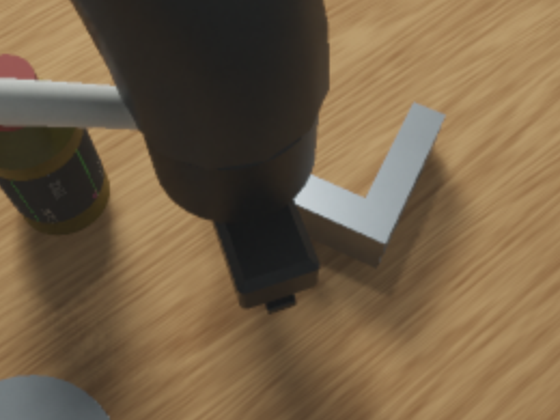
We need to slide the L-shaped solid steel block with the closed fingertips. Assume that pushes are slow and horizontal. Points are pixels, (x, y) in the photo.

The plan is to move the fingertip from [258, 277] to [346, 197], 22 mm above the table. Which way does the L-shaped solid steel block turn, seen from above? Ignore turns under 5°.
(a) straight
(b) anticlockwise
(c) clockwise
a
